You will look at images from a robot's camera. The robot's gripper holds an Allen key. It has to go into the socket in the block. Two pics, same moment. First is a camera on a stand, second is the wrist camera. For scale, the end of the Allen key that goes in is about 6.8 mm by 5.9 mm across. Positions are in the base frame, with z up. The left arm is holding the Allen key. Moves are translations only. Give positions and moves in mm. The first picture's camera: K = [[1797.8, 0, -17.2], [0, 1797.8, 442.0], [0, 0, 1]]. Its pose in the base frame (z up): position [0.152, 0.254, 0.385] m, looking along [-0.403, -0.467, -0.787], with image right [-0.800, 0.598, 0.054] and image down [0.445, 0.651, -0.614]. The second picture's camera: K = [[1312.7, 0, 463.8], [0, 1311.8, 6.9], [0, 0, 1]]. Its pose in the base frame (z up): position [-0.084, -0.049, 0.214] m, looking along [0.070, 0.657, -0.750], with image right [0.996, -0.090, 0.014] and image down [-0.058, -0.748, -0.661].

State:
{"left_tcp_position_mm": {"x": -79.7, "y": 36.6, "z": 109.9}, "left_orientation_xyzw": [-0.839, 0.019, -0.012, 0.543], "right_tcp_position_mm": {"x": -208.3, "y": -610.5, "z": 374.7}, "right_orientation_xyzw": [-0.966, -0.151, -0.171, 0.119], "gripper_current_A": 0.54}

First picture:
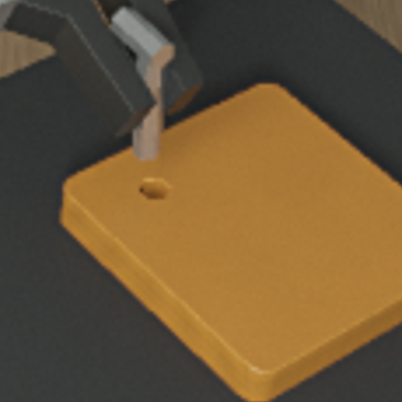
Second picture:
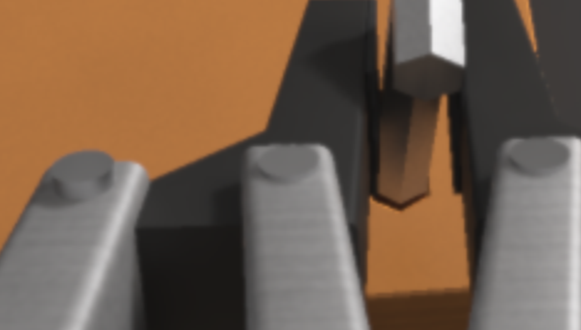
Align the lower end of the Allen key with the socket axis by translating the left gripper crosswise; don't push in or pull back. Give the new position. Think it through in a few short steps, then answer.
Now at {"x": -79.7, "y": 36.6, "z": 109.9}
Move by {"x": 0.0, "y": 4.9, "z": 0.0}
x: -79.7 + 0.0 = -79.7
y: 36.6 + 4.9 = 41.5
z: 109.9 + 0.0 = 109.9
Final answer: {"x": -79.7, "y": 41.5, "z": 109.9}
